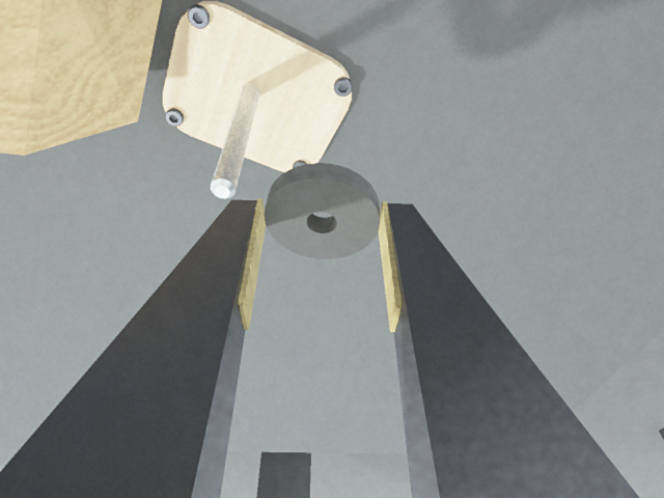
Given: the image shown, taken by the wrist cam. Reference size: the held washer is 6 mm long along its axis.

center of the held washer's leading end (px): (323, 206)
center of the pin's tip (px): (222, 192)
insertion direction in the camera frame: [0.00, -0.72, 0.69]
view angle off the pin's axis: 40.5°
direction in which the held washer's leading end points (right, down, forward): [0.06, -0.76, 0.64]
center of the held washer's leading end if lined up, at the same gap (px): (221, 195)
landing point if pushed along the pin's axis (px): (323, 203)
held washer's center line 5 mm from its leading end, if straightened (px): (323, 220)
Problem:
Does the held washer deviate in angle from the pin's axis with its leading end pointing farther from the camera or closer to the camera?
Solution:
closer
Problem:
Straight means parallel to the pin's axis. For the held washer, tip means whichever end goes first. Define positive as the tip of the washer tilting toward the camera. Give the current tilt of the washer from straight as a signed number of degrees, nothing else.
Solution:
4.6
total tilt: 5.3°
